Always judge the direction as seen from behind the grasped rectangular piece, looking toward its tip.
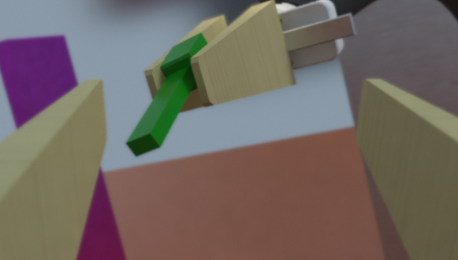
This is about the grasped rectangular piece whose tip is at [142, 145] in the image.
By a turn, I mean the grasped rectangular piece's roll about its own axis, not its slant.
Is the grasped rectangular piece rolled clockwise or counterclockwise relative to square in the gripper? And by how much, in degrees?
11° clockwise

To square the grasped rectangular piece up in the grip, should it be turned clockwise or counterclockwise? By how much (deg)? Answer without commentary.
11° counterclockwise
